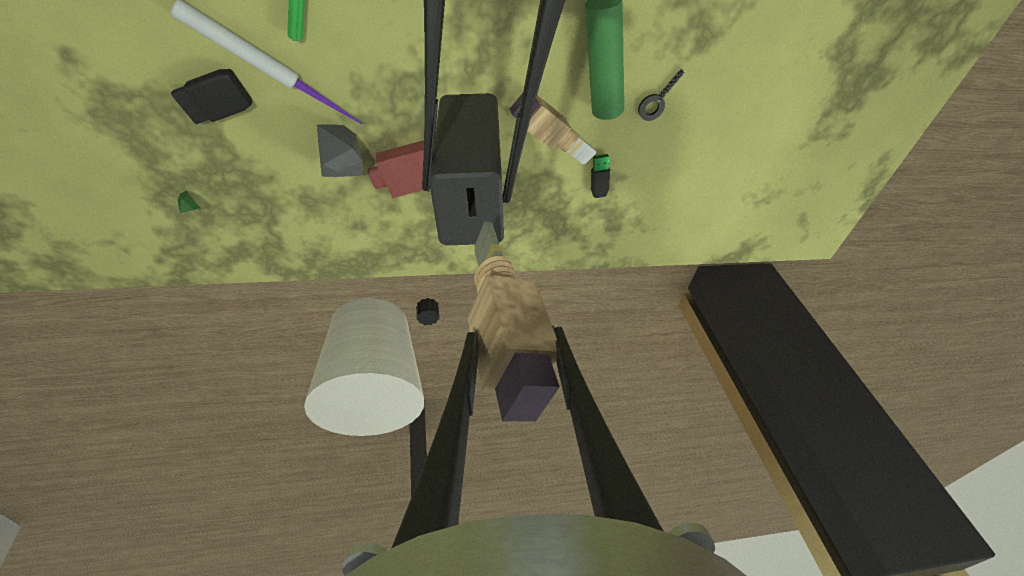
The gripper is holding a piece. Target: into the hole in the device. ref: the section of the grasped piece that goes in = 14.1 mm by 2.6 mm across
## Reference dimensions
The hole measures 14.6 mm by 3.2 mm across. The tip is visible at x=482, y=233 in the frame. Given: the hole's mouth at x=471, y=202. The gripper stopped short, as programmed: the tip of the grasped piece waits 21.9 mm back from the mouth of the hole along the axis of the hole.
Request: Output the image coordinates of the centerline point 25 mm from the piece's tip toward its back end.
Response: x=494, y=278
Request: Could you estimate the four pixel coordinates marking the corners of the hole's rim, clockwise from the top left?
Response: x=465, y=188, x=473, y=188, x=476, y=216, x=468, y=217
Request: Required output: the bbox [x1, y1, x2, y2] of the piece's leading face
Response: [474, 220, 490, 246]
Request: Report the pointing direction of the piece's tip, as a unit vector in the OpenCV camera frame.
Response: [-0.22, -0.69, 0.69]
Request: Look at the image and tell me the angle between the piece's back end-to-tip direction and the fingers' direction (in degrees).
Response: 29
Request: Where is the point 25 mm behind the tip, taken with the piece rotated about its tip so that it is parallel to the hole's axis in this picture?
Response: x=482, y=280
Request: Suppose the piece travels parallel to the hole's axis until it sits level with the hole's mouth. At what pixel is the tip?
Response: x=482, y=199
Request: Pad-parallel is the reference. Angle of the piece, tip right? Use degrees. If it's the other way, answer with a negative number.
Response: -10
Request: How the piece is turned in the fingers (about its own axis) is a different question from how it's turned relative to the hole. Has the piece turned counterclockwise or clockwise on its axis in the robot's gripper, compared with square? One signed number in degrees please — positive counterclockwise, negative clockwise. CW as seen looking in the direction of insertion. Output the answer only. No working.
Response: -23
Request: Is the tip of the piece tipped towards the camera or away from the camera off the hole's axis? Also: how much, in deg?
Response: 1 deg away
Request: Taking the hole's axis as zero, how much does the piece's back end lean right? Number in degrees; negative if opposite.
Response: +10
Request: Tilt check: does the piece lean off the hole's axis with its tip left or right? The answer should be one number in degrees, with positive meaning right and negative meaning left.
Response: -10
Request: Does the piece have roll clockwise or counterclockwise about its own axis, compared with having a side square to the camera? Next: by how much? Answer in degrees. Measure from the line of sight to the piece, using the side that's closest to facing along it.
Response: 31 deg clockwise
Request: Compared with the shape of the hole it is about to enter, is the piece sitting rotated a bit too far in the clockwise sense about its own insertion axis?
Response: Yes
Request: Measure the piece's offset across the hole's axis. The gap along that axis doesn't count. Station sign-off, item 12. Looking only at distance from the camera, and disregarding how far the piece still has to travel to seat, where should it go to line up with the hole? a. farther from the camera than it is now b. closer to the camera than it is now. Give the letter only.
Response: a
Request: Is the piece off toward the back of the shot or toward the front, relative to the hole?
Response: Toward the front
